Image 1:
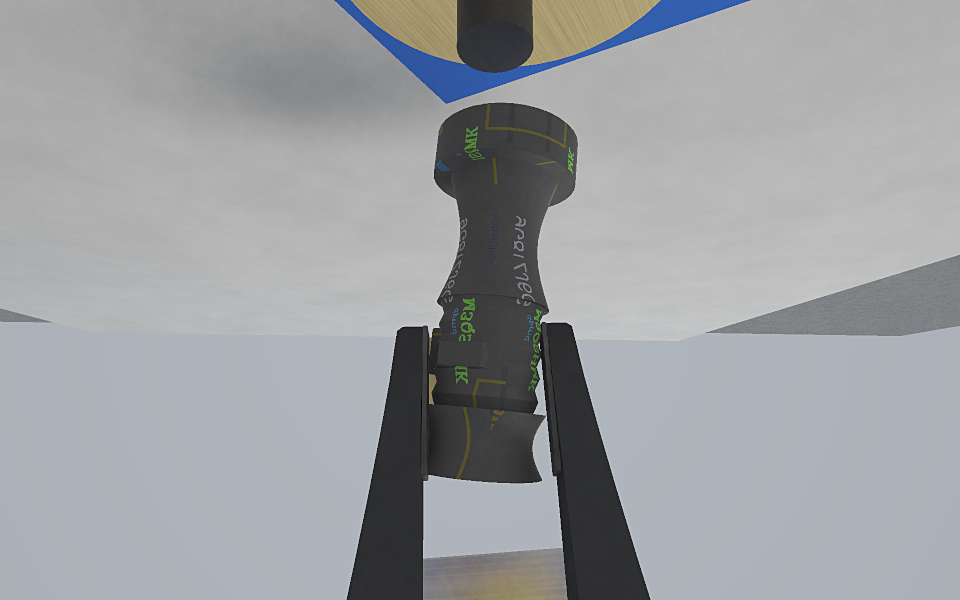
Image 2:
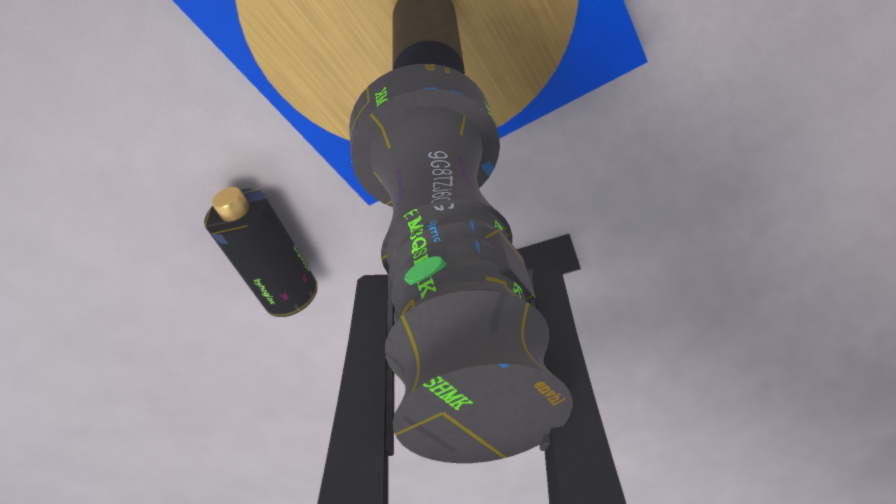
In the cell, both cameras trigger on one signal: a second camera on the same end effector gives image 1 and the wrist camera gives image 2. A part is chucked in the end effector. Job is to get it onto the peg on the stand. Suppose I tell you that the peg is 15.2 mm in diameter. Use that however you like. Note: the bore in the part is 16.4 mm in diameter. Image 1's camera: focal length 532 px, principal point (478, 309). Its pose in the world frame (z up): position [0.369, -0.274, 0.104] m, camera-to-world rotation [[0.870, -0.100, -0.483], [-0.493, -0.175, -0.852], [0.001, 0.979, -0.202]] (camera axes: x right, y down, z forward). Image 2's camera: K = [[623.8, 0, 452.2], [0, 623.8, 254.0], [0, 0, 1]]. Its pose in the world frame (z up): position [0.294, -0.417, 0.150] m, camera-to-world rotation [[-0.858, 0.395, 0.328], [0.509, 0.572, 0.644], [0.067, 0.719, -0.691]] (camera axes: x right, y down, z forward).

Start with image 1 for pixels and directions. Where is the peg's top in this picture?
(495, 48)

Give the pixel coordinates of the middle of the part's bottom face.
(507, 142)

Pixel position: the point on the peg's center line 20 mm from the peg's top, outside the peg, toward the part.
(495, 140)

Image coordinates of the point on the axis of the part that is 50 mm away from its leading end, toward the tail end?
(483, 406)

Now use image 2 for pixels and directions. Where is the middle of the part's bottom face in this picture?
(420, 127)

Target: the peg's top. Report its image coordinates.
(428, 74)

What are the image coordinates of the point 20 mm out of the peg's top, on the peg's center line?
(433, 129)

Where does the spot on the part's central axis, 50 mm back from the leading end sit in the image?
(468, 343)

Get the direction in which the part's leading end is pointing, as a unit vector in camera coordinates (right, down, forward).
[-0.16, -0.71, 0.69]

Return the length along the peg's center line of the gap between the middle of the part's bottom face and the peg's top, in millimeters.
20.0 mm

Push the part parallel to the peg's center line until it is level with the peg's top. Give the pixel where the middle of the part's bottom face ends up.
(417, 72)

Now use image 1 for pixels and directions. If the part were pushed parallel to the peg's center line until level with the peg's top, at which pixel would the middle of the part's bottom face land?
(506, 50)

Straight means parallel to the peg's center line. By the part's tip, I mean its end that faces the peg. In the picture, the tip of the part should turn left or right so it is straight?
left

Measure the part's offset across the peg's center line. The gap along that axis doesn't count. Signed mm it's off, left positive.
-2.3 mm

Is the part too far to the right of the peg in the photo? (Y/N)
Y

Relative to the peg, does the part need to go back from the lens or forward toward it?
Forward toward the lens, 0.7 mm.

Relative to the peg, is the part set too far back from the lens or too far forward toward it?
Too far back from the lens, 0.7 mm.

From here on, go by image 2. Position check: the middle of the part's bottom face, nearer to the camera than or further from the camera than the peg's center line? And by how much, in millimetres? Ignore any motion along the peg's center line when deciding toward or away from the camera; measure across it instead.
nearer, 0.6 mm

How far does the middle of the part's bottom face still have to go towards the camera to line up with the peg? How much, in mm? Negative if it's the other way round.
-0.6
